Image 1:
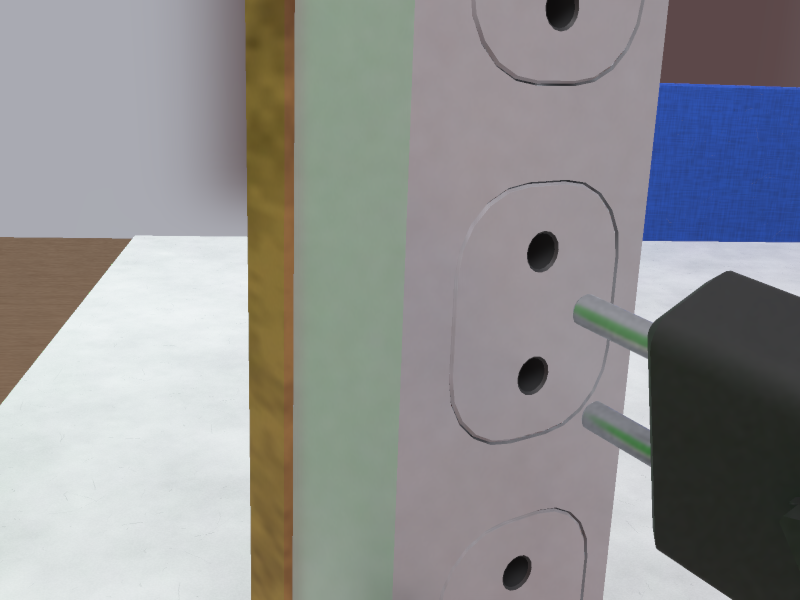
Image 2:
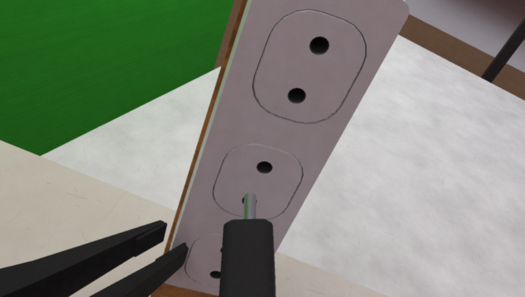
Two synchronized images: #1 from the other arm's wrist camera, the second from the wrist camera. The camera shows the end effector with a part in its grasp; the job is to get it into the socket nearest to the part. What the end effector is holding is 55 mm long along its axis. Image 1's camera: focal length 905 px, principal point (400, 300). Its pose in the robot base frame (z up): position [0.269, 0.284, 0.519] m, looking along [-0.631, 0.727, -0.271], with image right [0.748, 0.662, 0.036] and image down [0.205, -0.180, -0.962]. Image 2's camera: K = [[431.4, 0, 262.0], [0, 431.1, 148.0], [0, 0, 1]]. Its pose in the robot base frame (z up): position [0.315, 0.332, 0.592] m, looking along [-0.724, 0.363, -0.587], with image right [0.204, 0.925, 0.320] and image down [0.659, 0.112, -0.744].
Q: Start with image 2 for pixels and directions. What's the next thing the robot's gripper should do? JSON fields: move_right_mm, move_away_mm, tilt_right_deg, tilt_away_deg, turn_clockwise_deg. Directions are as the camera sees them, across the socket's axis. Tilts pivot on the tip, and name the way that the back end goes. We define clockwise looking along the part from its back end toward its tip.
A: {"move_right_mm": 1.1, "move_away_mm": -4.0, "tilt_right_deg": -3, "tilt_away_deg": -9, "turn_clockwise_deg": 21}
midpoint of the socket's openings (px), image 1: (537, 315)
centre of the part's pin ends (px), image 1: (585, 362)
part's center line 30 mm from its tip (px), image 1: (783, 467)
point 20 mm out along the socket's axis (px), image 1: (642, 354)
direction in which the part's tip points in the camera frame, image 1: [-0.62, -0.35, 0.70]
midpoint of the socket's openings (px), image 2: (256, 184)
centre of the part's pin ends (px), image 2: (251, 210)
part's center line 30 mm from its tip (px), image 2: (250, 284)
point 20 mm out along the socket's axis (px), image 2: (253, 222)
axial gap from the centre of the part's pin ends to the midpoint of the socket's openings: 10 mm
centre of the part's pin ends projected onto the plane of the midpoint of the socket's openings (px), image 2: (253, 192)
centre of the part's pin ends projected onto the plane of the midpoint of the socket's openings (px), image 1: (535, 341)
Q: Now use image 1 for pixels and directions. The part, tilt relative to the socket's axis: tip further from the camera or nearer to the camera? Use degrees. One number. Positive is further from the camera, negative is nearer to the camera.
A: -8
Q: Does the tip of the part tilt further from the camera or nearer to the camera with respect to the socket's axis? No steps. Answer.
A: nearer
